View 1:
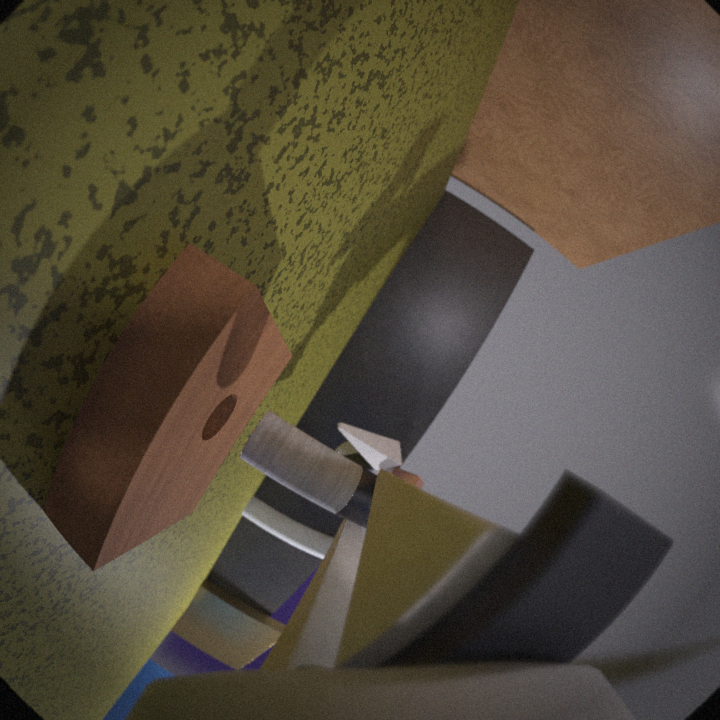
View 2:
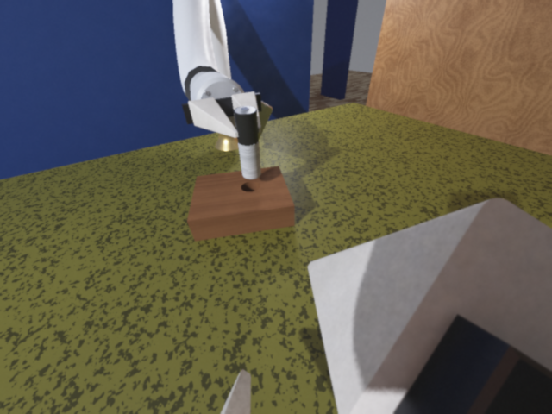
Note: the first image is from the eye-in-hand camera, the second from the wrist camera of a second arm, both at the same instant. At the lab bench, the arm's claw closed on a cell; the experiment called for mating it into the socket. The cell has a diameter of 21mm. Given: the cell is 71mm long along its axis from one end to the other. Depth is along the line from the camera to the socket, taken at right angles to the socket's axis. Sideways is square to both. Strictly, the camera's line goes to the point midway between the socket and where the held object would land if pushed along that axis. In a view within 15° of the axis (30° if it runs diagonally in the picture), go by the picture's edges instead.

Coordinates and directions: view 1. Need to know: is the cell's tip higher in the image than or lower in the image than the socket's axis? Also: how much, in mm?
3 mm higher

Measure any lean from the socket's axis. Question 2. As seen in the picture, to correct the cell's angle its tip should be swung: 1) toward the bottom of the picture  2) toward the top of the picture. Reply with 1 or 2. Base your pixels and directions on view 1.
2

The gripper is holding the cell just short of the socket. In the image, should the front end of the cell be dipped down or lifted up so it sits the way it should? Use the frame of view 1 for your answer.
up

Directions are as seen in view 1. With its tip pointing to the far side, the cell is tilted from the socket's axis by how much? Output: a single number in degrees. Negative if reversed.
-5

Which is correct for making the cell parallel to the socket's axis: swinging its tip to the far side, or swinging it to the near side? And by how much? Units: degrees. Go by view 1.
5° to the far side

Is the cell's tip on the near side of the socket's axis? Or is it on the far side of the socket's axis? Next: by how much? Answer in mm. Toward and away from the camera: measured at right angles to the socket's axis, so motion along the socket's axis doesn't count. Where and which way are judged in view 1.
3 mm to the near side
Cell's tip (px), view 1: (254,433)
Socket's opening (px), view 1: (220,417)
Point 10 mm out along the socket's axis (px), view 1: (240,432)
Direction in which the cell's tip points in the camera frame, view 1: [-0.84, -0.54, -0.07]
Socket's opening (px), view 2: (250,186)
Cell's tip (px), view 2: (251,173)
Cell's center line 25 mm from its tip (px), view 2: (249,154)
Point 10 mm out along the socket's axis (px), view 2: (249,179)
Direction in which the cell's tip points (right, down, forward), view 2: [0.01, 0.72, 0.70]
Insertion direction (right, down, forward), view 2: [0.05, 0.78, 0.62]
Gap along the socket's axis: 15 mm
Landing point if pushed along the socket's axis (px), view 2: (253,185)
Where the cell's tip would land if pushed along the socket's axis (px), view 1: (222,410)

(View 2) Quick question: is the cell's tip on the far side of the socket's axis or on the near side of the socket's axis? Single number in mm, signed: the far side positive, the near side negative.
2
